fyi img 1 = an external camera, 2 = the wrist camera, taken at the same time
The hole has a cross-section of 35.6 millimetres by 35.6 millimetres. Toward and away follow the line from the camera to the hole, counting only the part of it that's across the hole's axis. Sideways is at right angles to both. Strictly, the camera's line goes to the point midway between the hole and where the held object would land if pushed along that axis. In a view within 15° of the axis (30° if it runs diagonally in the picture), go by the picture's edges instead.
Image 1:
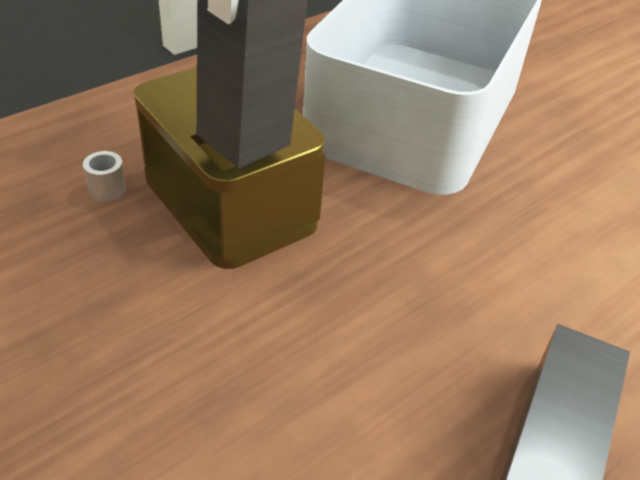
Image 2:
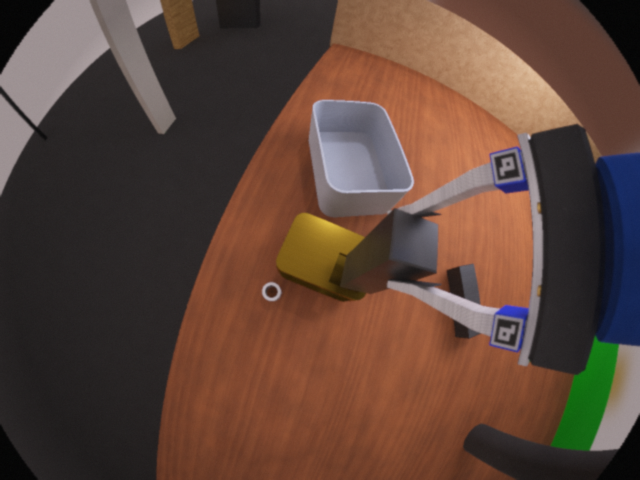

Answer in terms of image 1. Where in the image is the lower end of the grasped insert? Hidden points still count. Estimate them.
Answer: [243, 141]
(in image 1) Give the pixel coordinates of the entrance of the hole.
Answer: [234, 143]
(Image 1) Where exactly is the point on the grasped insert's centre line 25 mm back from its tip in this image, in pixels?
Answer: [245, 101]
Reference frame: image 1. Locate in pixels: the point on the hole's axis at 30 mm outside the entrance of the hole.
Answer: [233, 95]
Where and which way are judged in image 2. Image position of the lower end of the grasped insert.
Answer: [358, 275]
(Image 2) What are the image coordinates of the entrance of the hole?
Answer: [349, 272]
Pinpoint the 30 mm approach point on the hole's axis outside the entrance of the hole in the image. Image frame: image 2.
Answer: [356, 268]
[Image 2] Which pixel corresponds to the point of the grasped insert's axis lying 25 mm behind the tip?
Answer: [366, 270]
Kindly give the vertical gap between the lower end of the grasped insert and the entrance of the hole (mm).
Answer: 6.9
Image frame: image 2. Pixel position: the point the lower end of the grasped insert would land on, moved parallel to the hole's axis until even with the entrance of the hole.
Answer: [356, 275]
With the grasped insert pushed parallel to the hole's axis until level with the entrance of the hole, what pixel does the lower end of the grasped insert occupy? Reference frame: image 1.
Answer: [243, 152]
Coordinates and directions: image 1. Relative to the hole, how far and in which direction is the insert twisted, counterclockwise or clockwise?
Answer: It's twisted 8° counterclockwise.
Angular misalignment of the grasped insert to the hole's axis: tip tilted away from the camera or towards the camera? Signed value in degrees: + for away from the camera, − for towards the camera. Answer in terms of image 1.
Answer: 0
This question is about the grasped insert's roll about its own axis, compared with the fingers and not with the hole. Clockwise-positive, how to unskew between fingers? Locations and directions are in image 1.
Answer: -16°
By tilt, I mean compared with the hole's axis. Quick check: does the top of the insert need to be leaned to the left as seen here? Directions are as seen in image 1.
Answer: Yes.
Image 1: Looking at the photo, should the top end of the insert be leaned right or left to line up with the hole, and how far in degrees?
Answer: Left, 4°
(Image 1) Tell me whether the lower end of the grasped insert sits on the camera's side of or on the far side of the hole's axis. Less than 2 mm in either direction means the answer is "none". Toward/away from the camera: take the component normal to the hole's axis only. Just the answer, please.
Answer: Camera's side
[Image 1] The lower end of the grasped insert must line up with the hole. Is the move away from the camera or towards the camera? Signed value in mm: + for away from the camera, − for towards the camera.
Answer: 8.1
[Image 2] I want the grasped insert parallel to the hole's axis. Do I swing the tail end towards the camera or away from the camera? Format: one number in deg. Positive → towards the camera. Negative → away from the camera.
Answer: 3
